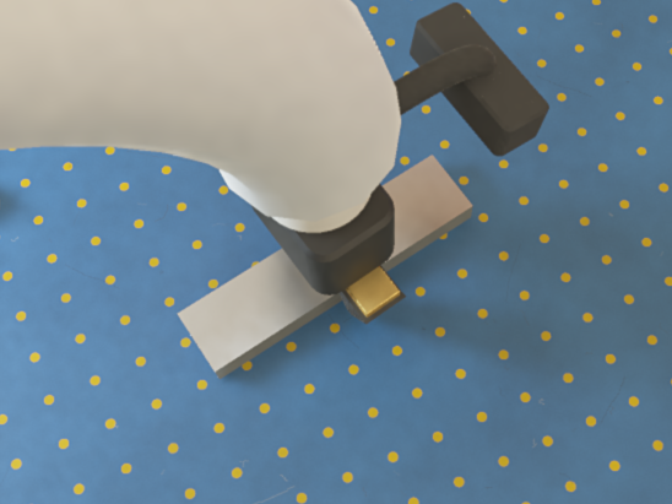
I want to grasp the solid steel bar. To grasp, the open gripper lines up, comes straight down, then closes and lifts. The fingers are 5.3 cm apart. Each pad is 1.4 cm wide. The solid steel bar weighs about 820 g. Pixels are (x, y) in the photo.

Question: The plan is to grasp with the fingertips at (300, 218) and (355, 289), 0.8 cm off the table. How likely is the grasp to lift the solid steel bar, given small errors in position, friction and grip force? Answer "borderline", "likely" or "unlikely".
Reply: borderline
